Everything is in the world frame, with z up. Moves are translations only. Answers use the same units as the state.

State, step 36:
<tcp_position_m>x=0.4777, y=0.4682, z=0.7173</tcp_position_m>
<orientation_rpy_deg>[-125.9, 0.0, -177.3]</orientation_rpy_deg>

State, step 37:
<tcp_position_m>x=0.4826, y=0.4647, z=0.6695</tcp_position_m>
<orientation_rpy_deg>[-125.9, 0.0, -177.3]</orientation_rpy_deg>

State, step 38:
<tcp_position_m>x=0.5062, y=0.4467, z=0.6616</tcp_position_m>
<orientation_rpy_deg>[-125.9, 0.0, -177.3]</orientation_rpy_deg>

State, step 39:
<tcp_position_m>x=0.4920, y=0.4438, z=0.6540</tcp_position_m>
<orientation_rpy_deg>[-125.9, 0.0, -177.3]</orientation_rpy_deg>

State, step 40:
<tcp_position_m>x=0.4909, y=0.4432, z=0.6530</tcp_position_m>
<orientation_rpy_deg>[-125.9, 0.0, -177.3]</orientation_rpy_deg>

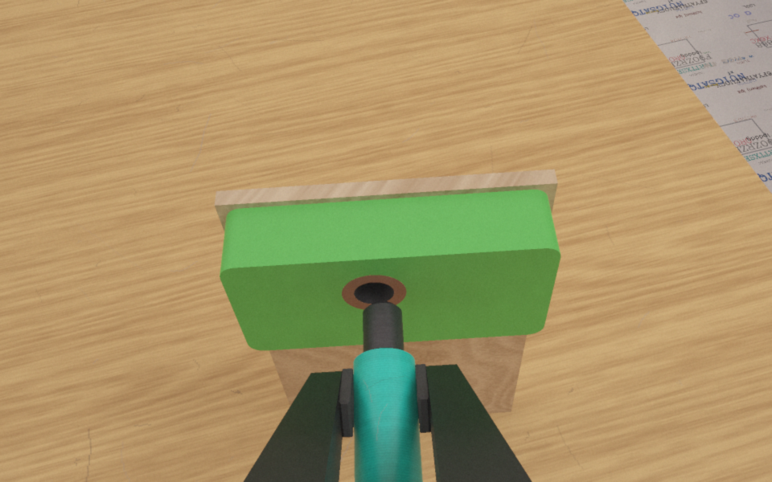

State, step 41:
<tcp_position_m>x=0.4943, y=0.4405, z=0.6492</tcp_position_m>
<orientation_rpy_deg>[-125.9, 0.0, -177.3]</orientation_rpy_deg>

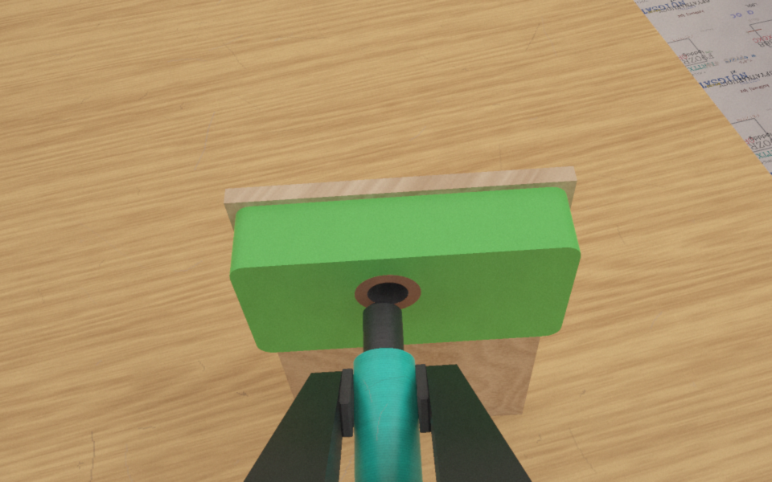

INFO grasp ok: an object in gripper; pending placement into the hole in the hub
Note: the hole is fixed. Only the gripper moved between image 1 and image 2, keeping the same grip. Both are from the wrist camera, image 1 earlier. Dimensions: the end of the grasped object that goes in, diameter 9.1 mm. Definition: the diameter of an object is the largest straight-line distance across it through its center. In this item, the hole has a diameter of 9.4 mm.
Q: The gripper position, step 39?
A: x=0.4920, y=0.4438, z=0.6540
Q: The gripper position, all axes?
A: x=0.4943, y=0.4405, z=0.6492
